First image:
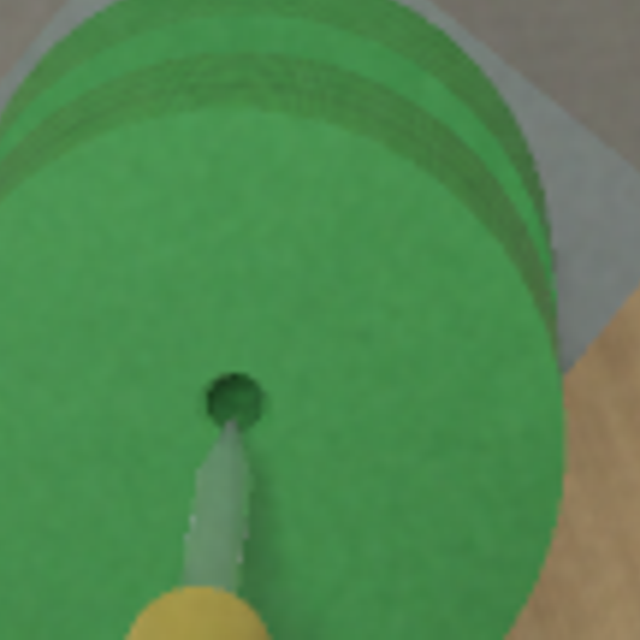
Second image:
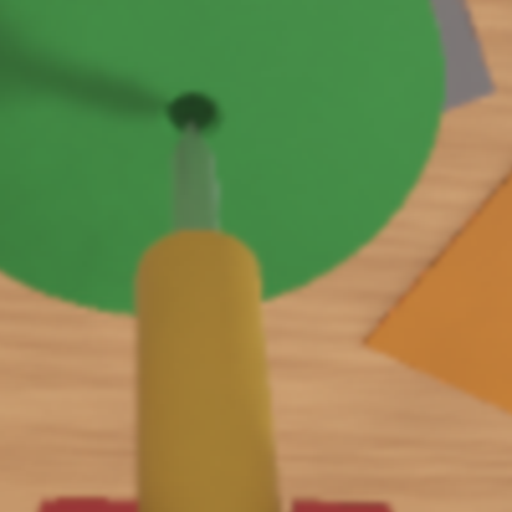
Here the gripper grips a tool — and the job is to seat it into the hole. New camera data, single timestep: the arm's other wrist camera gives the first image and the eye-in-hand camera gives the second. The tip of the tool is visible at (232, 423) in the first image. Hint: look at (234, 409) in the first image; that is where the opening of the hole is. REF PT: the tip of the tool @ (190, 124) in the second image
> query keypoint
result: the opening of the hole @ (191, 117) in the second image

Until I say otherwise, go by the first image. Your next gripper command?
It's lined up and straight, so guide it straight in.
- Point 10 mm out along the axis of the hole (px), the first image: (217, 534)
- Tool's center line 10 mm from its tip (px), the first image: (214, 549)
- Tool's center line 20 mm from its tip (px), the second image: (199, 300)
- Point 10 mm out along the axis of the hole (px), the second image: (194, 197)
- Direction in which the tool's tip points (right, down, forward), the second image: [-0.01, -0.56, 0.83]
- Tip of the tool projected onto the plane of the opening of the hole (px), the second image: (190, 116)
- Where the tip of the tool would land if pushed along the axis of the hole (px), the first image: (234, 410)

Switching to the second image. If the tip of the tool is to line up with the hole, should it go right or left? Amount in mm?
0 mm
